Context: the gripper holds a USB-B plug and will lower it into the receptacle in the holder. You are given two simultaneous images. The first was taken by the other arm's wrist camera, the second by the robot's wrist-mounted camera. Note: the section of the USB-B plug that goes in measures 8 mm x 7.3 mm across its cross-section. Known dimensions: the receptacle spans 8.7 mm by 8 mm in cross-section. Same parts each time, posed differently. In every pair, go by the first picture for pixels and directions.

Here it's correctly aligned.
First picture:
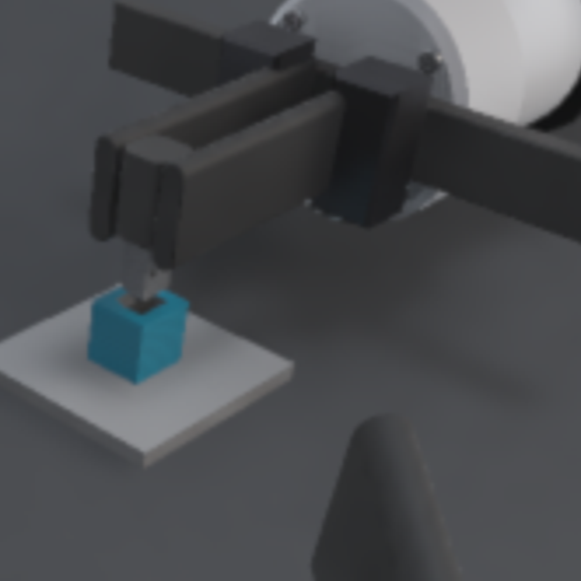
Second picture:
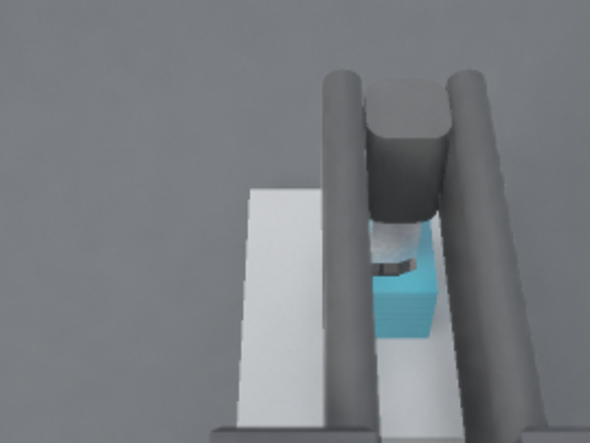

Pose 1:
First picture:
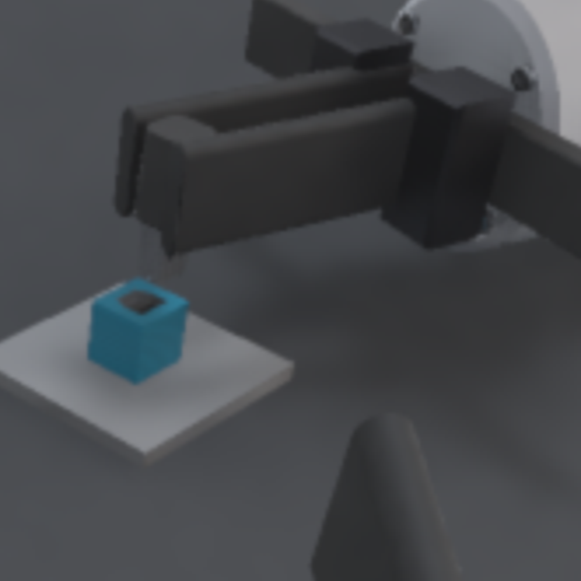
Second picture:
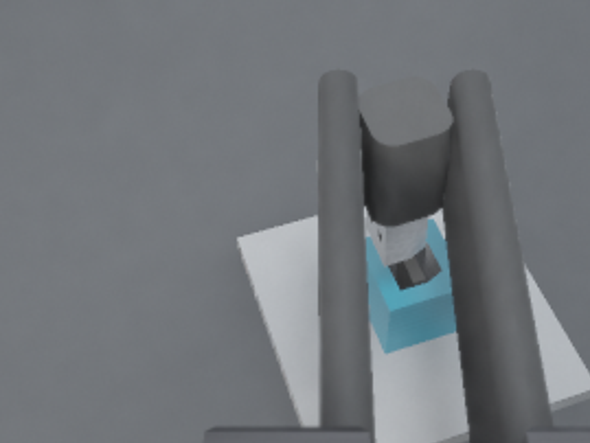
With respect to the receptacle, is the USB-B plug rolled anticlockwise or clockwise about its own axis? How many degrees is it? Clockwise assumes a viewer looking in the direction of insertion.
0°
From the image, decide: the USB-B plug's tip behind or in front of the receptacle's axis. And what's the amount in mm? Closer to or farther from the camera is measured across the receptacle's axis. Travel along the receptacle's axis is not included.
in front, 2.0 mm
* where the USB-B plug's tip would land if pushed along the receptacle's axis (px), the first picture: (153, 307)

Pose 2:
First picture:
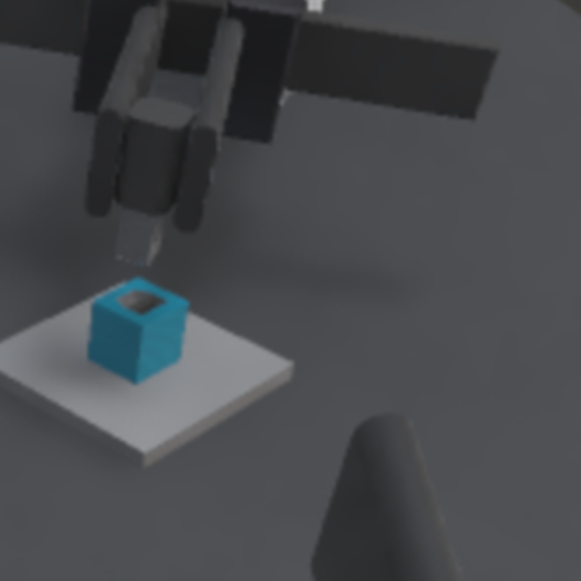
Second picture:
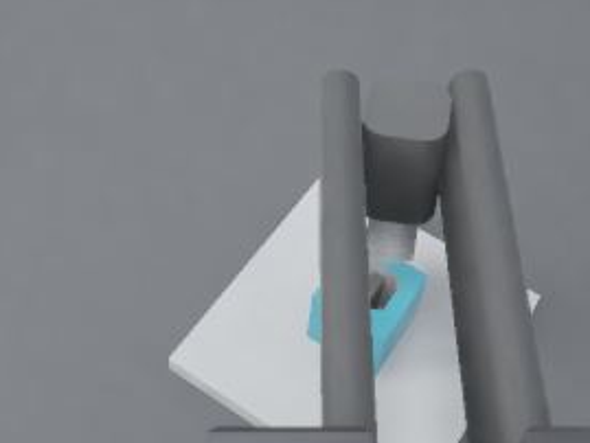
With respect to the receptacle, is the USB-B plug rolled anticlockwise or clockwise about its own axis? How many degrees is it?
anticlockwise, 23°
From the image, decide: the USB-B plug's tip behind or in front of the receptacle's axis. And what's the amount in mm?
in front, 1.0 mm
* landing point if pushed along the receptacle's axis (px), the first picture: (130, 302)

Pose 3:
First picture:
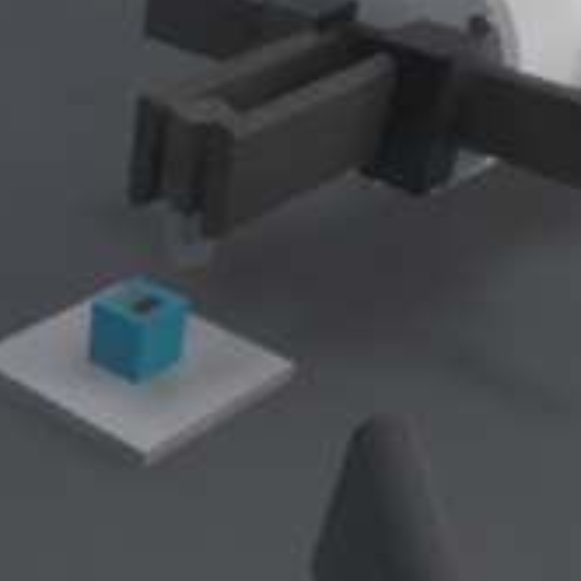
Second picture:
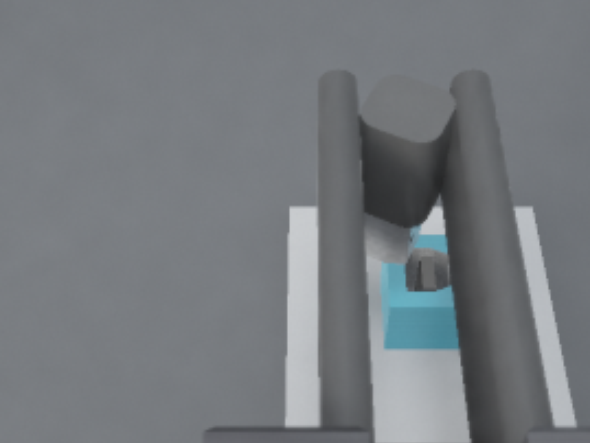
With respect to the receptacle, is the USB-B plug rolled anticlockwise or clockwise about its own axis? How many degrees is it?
clockwise, 26°
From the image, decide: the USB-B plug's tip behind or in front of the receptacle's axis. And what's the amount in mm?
in front, 1.9 mm
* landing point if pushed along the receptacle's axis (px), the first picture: (177, 309)

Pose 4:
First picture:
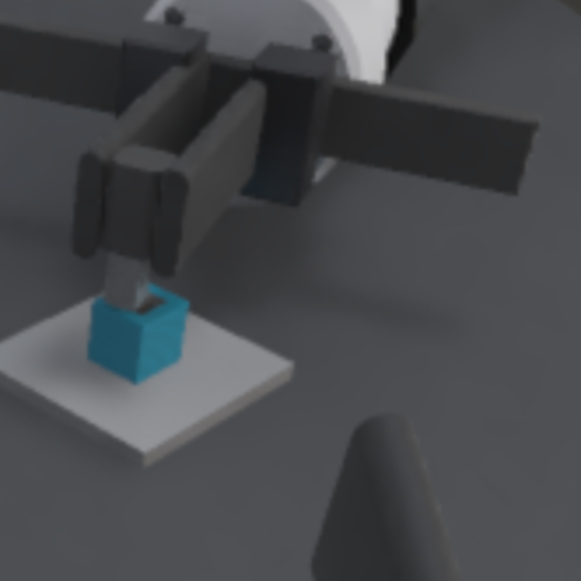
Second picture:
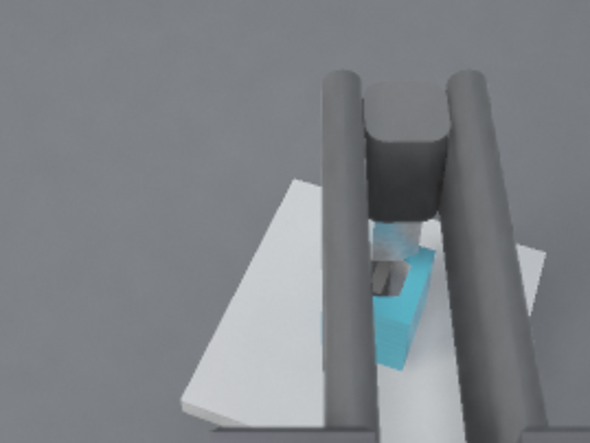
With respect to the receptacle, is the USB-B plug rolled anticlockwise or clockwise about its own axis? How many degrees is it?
anticlockwise, 21°
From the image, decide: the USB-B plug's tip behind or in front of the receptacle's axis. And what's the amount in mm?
in front, 4.0 mm
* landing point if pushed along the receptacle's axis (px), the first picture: (122, 309)

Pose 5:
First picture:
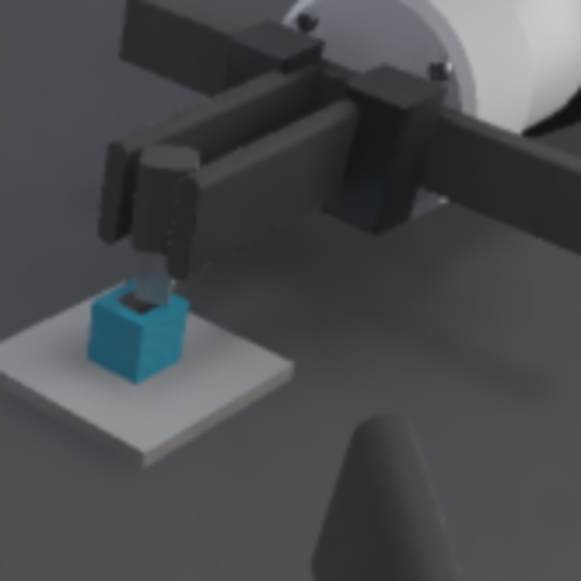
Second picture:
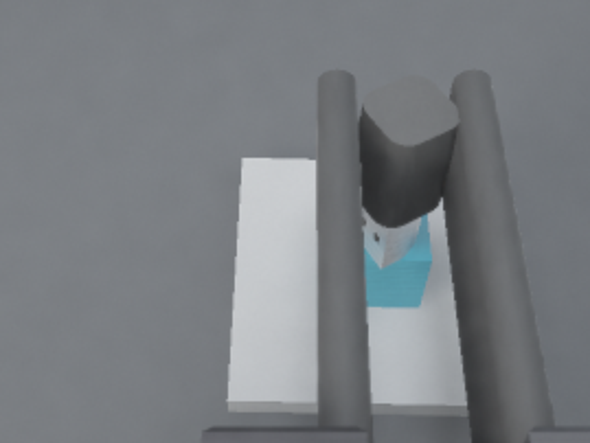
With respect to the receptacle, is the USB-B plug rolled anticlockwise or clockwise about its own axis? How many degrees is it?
anticlockwise, 32°
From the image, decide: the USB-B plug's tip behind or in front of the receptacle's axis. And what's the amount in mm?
behind, 3.0 mm
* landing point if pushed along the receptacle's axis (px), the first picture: (153, 295)
